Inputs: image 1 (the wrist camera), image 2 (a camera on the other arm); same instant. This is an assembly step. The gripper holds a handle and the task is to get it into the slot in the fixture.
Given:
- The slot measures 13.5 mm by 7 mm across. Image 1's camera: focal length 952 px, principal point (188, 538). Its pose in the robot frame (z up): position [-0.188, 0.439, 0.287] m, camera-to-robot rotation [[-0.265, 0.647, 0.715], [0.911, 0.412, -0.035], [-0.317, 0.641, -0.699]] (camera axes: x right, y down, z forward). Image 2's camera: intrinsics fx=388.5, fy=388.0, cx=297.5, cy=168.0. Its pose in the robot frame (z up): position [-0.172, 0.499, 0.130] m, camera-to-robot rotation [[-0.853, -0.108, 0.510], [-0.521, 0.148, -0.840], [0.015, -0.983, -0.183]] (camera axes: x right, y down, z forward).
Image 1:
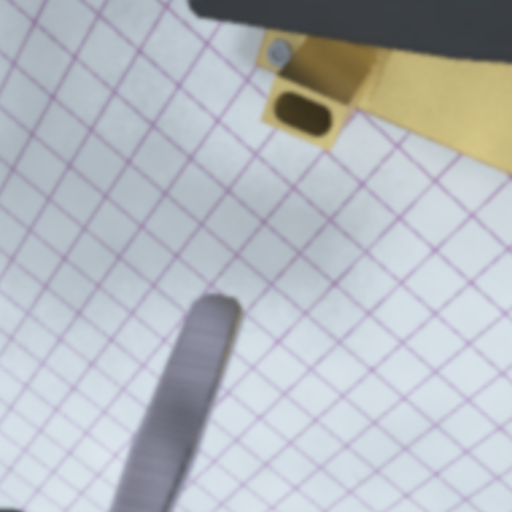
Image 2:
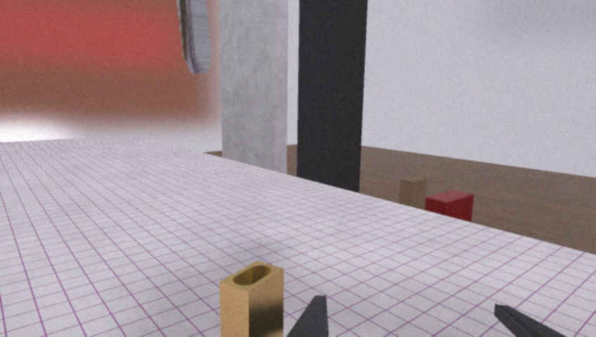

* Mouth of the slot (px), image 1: (303, 114)
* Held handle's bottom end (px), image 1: (222, 300)
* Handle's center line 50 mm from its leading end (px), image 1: (154, 474)
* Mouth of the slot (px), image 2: (252, 274)
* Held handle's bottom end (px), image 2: (199, 73)
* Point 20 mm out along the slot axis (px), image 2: (252, 206)
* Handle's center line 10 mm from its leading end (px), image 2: (195, 33)
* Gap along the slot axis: 5.57 cm
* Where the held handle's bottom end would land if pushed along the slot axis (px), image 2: (205, 267)
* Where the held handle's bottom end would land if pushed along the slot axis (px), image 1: (295, 183)
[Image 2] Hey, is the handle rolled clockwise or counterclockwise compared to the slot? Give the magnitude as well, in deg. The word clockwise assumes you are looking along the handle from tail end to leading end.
Counterclockwise, 11.0 degrees
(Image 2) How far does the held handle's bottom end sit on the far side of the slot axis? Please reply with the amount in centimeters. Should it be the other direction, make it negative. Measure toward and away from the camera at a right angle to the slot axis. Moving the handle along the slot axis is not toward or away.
+0.70
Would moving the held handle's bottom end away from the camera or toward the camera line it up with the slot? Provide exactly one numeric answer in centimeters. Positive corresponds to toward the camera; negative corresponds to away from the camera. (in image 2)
+0.70
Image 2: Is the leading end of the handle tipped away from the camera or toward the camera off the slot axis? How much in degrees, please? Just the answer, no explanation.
Away, 4.2 degrees
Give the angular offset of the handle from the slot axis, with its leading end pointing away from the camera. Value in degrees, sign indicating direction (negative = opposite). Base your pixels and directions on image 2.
+4.2
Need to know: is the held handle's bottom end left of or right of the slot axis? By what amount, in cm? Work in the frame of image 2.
Left, 1.34 cm
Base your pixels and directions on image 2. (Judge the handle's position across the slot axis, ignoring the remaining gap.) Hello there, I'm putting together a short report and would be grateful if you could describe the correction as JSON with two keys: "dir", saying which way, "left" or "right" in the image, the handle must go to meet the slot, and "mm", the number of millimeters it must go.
{"dir": "right", "mm": 13.4}
